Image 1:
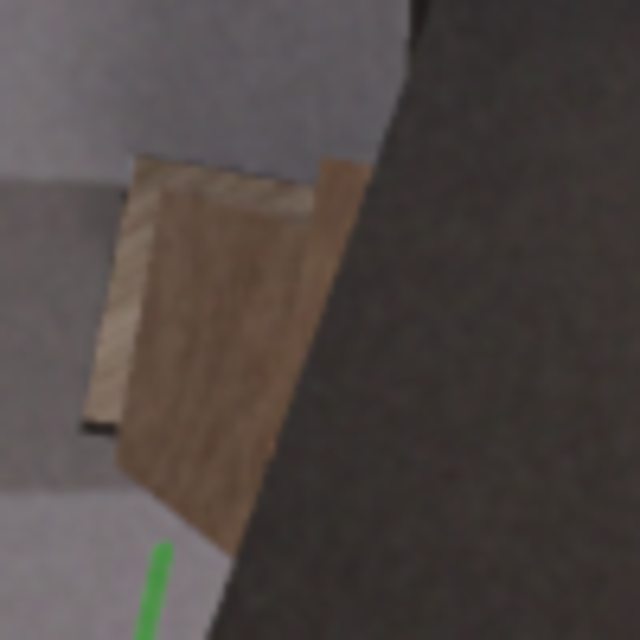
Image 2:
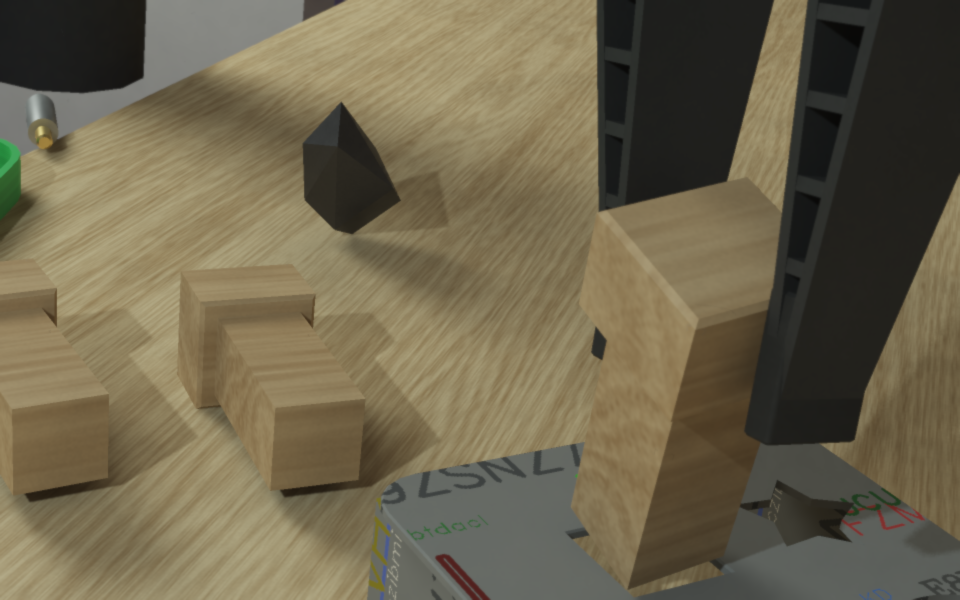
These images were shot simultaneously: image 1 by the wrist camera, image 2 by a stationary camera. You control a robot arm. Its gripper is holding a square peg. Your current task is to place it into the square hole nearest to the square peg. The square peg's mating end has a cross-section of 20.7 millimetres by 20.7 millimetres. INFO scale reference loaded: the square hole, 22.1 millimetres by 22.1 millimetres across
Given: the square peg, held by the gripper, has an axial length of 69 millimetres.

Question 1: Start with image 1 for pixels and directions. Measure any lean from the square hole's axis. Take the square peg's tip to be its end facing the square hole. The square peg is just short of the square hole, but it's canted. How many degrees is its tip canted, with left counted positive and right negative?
+14.3°

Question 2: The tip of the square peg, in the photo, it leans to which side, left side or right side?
left

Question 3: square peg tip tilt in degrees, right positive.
-14.3

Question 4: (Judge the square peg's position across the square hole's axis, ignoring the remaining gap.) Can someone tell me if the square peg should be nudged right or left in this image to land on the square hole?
It should be nudged left.

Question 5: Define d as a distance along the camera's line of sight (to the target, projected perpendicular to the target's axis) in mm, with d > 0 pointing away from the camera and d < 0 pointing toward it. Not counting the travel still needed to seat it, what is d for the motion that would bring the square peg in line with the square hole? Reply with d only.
-0.7

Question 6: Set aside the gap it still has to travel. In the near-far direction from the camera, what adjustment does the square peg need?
Move it nearer the camera.

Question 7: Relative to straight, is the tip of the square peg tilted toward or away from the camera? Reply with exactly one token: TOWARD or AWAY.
AWAY

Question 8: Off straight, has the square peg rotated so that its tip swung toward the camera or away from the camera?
Away from the camera
